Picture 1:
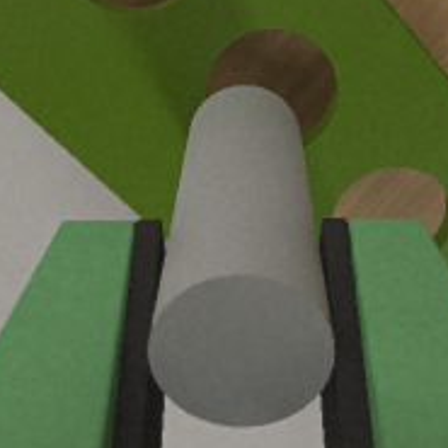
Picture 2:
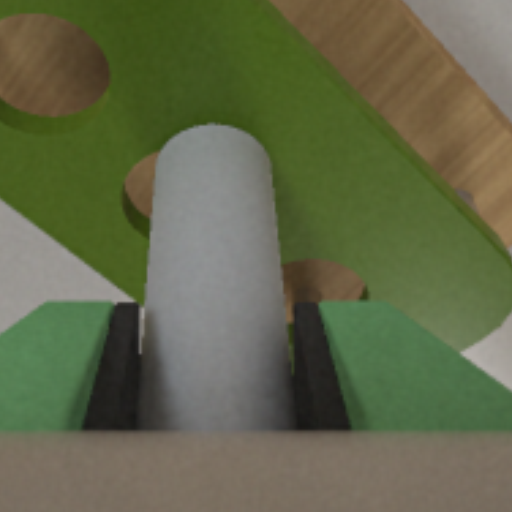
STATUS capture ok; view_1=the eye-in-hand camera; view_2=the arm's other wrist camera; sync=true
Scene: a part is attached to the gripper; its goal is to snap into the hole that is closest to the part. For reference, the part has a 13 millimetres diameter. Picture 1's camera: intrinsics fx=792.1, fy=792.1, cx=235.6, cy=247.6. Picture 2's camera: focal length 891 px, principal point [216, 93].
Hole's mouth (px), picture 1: [272, 94]
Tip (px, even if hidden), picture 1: [244, 136]
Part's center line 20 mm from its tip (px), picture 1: [243, 210]
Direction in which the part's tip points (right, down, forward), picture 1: [0.02, -0.47, 0.88]
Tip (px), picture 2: [213, 166]
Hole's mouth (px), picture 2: [186, 200]
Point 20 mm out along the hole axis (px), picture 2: [180, 328]
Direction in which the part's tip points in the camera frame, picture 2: [-0.01, -0.54, 0.84]
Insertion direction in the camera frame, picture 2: [0.00, -0.53, 0.85]
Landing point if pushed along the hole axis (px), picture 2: [213, 165]
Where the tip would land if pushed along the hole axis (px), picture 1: [244, 135]
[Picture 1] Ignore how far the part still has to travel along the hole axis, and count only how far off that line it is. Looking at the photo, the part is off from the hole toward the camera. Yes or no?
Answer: No
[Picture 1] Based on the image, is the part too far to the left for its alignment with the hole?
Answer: Yes
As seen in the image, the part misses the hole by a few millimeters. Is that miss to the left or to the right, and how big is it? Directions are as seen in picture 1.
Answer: To the left, 3 mm
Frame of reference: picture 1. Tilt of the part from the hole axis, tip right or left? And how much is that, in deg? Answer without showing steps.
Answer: 1 deg right
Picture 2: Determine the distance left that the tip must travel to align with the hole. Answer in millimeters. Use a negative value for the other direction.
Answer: 3
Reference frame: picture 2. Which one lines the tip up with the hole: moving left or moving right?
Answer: Left
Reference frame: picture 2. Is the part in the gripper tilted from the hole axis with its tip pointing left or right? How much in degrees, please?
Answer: 1 deg left
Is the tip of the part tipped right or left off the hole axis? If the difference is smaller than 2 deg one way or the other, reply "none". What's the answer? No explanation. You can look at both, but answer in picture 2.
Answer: none
